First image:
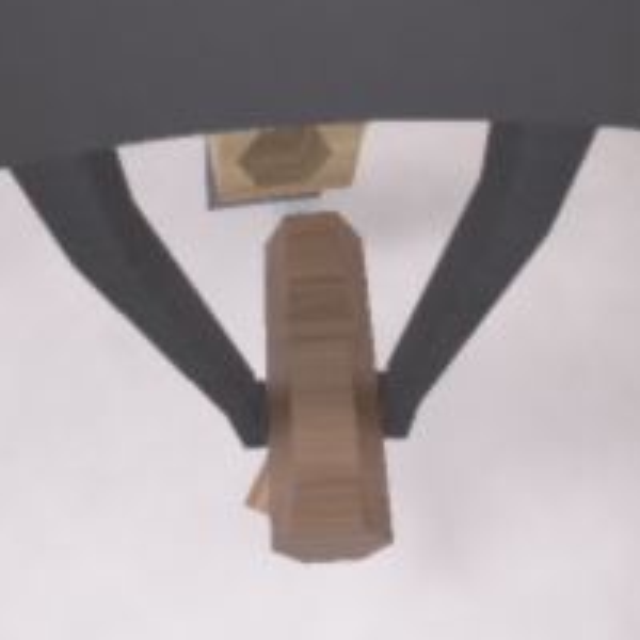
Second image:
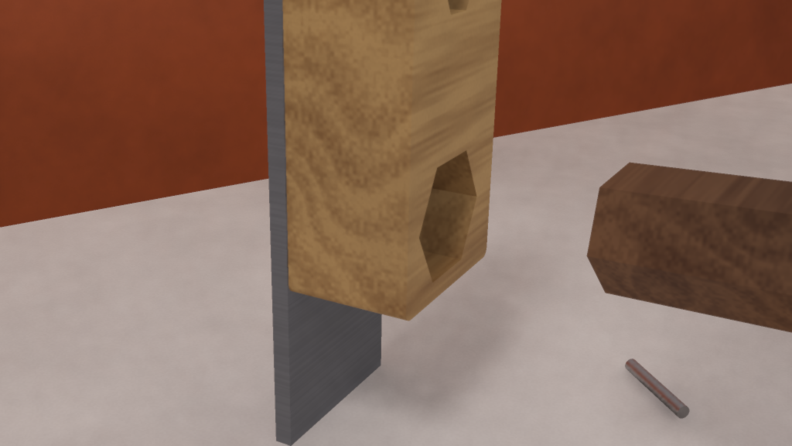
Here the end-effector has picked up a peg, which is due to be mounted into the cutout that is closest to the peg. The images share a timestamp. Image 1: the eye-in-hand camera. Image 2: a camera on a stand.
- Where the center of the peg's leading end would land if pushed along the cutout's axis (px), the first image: [287, 147]
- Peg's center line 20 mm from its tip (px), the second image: [698, 241]
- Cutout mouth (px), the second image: [449, 216]
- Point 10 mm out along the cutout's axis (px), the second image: [484, 222]
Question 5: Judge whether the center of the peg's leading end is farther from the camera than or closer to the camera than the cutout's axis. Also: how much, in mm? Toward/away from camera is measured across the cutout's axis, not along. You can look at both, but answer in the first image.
5.2 mm closer
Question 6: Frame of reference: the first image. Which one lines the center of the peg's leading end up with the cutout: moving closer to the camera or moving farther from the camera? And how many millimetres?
5.2 mm farther
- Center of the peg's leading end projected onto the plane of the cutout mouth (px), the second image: [450, 196]
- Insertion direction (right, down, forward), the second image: [-0.88, -0.18, 0.43]
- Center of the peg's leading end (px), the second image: [617, 227]
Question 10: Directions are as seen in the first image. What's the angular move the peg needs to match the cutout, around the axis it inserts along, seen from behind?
8.0 degrees clockwise
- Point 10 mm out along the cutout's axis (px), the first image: [290, 177]
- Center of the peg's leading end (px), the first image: [313, 241]
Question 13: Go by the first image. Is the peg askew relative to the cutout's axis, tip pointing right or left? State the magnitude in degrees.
8.5° right
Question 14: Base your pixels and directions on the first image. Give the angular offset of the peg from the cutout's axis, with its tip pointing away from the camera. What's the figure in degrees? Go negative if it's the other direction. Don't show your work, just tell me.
7.5
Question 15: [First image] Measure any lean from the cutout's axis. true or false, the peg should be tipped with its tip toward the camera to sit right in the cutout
true
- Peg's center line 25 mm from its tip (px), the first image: [316, 301]
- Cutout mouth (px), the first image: [285, 157]
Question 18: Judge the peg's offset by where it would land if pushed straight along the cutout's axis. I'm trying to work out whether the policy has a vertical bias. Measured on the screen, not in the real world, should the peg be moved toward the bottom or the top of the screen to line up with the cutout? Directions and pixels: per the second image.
Bottom
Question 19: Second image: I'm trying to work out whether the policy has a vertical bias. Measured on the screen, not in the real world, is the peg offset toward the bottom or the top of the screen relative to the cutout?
Top
